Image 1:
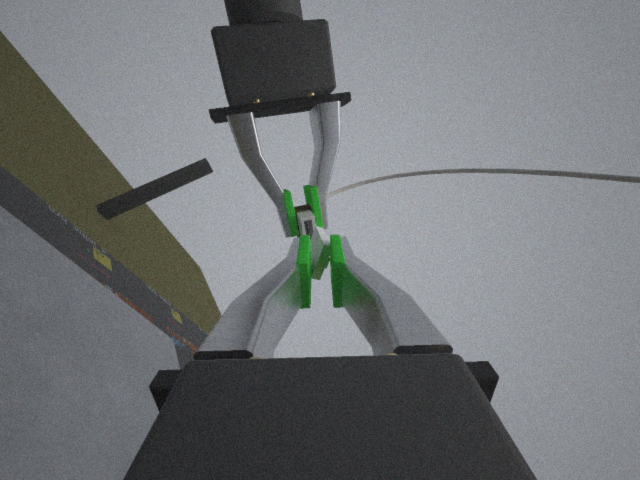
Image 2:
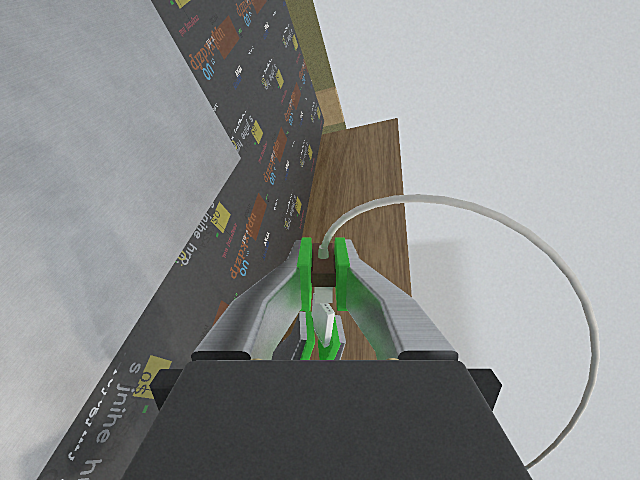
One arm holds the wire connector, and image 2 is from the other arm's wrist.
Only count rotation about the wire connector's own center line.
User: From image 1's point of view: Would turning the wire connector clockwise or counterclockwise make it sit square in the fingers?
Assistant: Counterclockwise
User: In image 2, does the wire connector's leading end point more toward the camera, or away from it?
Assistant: Toward
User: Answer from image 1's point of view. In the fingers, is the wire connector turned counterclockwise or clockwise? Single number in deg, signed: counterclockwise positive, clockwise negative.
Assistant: -21
